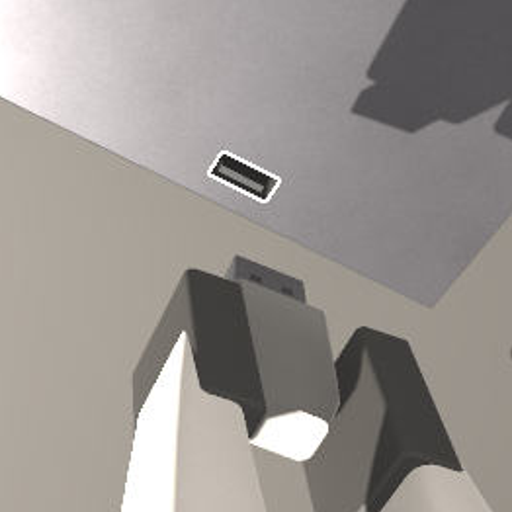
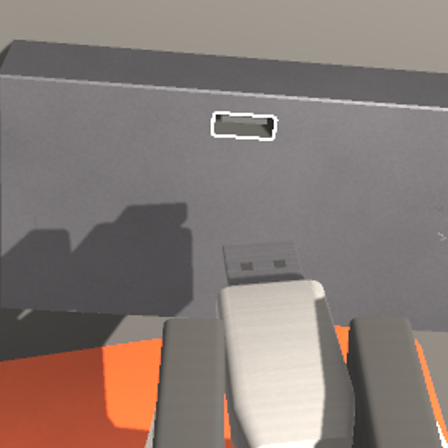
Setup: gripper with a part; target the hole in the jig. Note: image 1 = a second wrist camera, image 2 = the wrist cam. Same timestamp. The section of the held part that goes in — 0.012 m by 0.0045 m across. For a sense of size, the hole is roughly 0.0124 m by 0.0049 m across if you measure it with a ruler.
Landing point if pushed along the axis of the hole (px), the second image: (247, 127)
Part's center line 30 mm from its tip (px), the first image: (271, 386)
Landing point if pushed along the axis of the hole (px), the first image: (242, 174)
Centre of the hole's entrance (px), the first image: (244, 177)
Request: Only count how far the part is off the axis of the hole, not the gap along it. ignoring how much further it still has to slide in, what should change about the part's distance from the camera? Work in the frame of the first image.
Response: make it farther
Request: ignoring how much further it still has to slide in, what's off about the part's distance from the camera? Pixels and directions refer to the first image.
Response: it's too close
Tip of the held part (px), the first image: (263, 278)
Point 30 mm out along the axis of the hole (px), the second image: (251, 216)
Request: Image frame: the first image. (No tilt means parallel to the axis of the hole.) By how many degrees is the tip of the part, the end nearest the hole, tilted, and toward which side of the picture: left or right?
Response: 3.5° to the right
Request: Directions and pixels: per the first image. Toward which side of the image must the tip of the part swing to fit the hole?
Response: Left
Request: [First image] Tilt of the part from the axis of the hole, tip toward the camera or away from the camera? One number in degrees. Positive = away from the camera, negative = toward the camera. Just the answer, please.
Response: 3.1
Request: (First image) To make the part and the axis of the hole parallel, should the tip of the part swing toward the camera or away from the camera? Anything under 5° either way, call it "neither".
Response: neither
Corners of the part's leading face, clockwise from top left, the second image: (222, 244), (294, 239), (293, 260), (222, 265)
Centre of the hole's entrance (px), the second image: (243, 126)
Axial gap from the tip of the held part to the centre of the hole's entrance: 39.0 mm
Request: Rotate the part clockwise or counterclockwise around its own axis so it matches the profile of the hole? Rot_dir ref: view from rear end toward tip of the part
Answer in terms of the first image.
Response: Clockwise
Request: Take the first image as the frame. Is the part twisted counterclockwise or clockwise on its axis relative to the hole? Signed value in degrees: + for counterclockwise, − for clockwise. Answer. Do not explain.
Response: 6.1
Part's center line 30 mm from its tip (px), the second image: (289, 401)
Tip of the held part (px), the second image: (258, 252)
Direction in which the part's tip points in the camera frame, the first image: [0.10, -0.52, 0.85]
